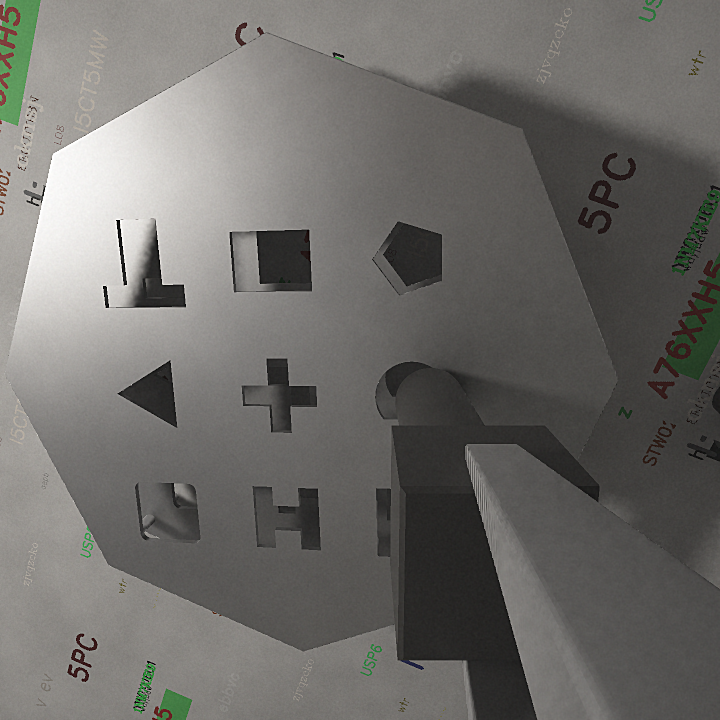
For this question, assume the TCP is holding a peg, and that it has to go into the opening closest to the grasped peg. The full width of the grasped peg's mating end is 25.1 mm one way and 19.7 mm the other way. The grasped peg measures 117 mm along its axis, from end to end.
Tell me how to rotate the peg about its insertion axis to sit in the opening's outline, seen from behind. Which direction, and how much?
Counterclockwise, 2 degrees
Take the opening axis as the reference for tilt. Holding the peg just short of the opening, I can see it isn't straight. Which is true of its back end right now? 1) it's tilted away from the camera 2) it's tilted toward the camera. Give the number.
2
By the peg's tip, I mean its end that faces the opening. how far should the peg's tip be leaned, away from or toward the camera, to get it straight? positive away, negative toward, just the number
-3°
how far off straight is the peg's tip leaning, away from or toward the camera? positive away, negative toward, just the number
+3°
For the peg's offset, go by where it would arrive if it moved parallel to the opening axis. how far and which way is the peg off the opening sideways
6.4 mm right
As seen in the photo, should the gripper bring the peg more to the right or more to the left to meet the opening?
It should bring it more to the left.
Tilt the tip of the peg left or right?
Right
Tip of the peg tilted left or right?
Left
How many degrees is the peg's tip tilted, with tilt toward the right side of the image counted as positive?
-9°
